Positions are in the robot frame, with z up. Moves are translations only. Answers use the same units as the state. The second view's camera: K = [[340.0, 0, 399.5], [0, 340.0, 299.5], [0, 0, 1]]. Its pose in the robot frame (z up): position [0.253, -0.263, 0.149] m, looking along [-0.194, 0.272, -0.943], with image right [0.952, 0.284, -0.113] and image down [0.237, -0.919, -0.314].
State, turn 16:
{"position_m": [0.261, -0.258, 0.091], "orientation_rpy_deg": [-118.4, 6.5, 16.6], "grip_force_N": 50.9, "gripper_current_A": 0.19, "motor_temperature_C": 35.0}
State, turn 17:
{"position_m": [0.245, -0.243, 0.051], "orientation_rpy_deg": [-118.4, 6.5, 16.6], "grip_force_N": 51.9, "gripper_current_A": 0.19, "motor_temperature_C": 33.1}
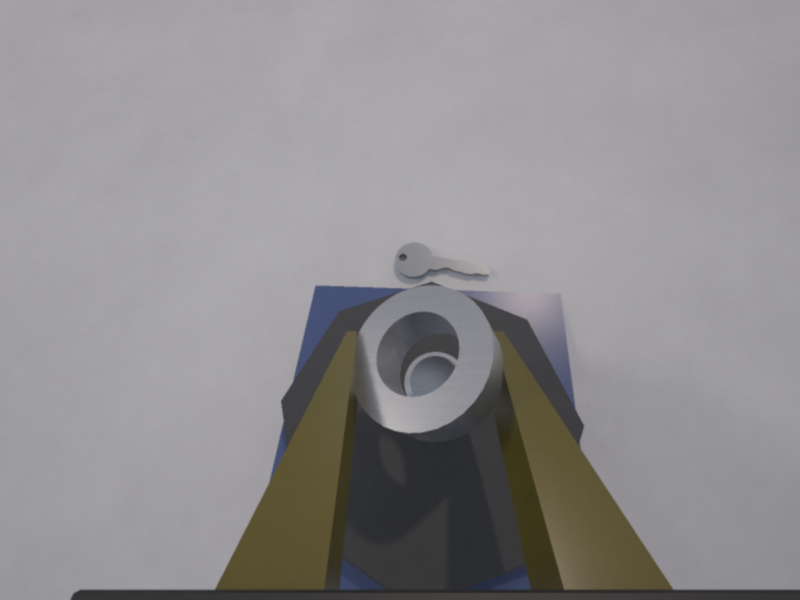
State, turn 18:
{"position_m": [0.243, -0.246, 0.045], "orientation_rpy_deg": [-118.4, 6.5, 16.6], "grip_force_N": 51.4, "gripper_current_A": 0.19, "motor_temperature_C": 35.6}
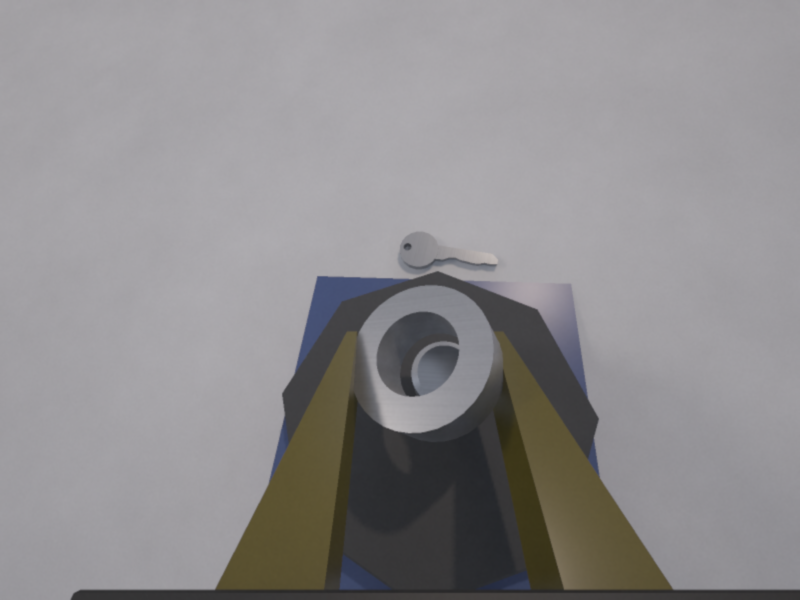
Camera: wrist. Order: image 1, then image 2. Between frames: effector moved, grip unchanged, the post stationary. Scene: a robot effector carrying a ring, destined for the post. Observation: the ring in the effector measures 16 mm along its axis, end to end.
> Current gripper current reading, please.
0.19 A

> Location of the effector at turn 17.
[0.245, -0.243, 0.051]

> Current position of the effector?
[0.243, -0.246, 0.045]
